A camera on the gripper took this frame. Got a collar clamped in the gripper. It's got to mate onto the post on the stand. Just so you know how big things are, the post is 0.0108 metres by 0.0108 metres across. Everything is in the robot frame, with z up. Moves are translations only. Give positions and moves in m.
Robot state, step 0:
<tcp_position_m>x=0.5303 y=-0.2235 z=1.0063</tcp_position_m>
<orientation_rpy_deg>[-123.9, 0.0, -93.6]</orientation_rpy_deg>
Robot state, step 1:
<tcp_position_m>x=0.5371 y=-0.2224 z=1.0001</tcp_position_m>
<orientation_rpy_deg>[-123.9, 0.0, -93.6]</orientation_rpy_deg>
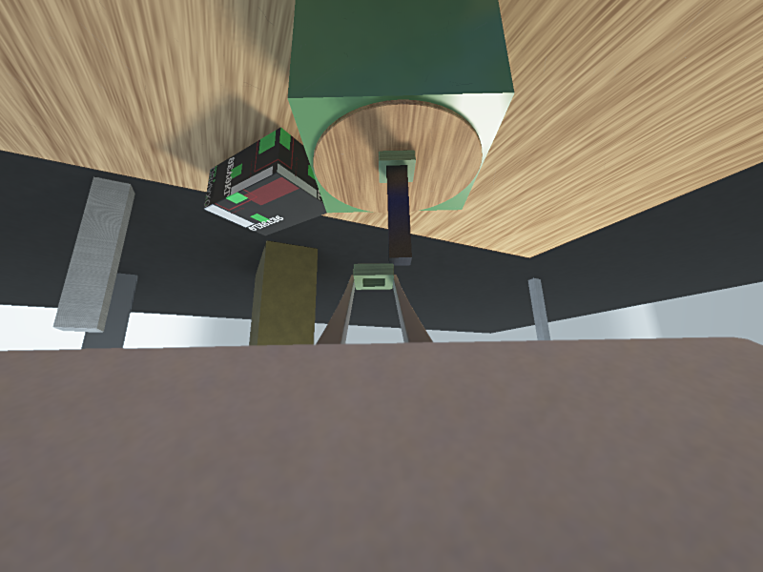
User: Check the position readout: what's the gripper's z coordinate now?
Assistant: 1.0001
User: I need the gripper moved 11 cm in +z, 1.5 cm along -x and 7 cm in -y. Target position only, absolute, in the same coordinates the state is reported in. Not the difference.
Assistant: x=0.5221 y=-0.2924 z=1.1101
